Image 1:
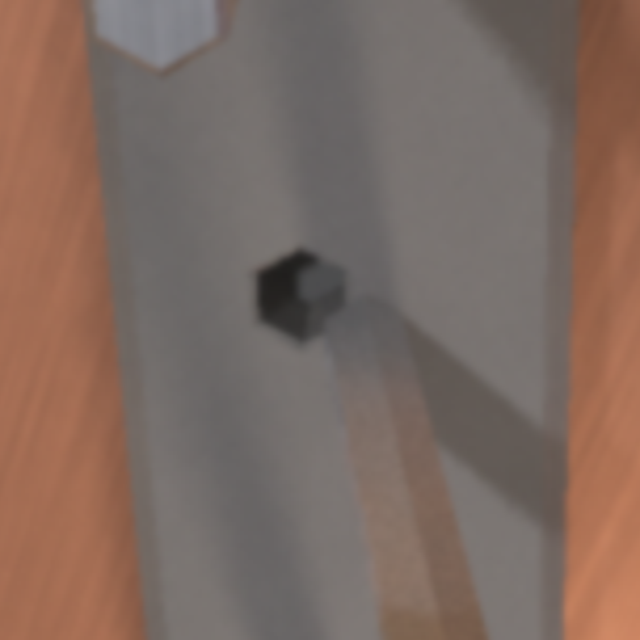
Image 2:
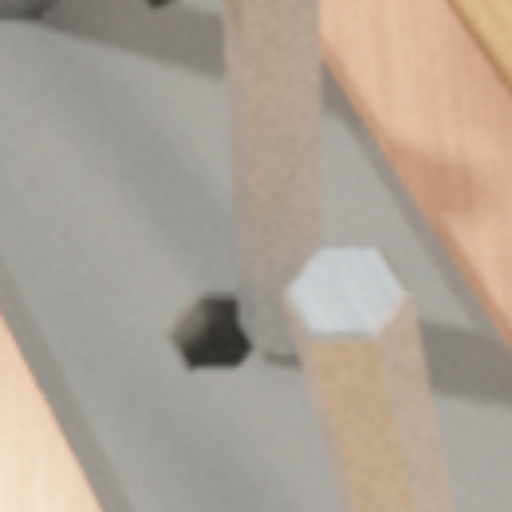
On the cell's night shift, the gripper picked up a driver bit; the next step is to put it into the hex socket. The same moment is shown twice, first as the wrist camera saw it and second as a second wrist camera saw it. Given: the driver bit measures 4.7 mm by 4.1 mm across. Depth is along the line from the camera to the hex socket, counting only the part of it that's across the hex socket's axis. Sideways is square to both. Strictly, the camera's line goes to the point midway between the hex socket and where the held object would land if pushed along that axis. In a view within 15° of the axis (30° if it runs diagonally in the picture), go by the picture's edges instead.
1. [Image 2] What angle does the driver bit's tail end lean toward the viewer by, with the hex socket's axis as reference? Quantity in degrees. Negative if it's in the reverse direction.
-1
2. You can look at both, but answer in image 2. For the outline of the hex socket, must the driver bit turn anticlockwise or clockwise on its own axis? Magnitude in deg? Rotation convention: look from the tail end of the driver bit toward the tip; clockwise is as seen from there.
0 degrees
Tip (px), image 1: [362, 335]
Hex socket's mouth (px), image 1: [301, 299]
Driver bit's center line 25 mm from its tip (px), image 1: [419, 579]
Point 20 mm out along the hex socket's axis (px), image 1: [273, 482]
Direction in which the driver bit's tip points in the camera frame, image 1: [-0.14, -0.58, 0.80]
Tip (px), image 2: [279, 326]
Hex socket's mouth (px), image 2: [217, 331]
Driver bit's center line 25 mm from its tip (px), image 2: [272, 40]
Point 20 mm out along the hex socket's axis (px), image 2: [149, 129]
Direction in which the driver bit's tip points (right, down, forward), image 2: [-0.13, 0.60, 0.79]
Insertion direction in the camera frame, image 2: [-0.01, 0.55, 0.84]
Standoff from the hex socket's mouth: 0.4 mm
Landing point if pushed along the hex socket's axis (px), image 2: [280, 330]
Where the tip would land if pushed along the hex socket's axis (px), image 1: [362, 332]
